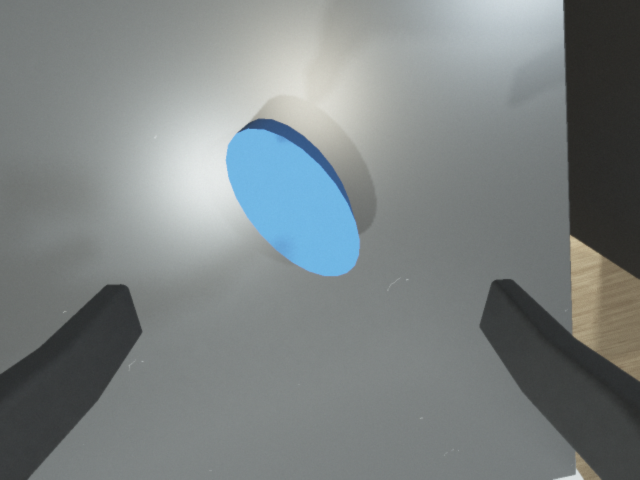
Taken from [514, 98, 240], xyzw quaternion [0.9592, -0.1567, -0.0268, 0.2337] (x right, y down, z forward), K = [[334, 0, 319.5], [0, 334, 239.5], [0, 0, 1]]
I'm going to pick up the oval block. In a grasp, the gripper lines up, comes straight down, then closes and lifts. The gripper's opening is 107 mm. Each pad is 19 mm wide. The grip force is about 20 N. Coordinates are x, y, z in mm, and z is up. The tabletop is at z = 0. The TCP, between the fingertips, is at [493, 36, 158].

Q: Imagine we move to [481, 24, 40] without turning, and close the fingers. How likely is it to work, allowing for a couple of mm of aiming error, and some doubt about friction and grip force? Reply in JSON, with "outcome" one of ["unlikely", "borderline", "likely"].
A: {"outcome": "borderline"}
